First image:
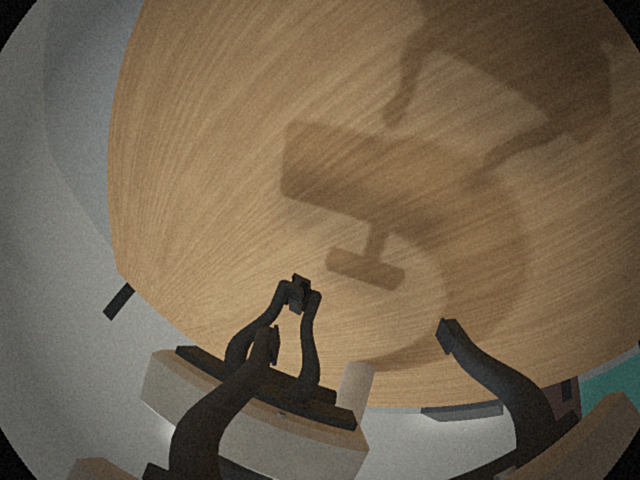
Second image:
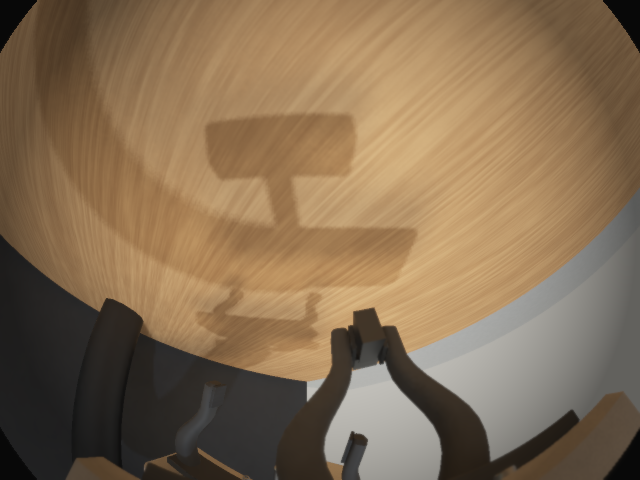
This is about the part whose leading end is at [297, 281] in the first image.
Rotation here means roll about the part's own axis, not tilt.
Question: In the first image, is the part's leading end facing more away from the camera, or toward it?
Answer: toward
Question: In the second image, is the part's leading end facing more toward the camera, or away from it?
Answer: away
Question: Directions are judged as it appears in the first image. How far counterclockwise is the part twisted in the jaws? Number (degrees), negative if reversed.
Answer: -9
